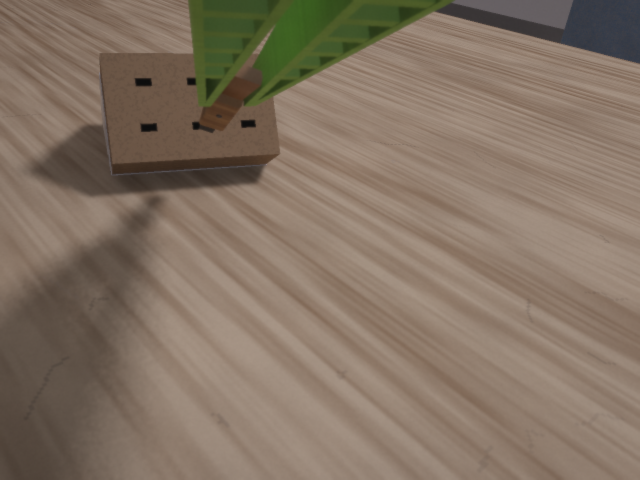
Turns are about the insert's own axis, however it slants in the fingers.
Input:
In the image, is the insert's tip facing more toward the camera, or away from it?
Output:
Away

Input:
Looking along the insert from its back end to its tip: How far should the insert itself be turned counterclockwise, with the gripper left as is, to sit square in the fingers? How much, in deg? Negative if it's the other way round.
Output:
20

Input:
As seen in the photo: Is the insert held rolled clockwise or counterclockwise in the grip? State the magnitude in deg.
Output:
20° clockwise

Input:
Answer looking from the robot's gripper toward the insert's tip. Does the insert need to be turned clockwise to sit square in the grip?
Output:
No
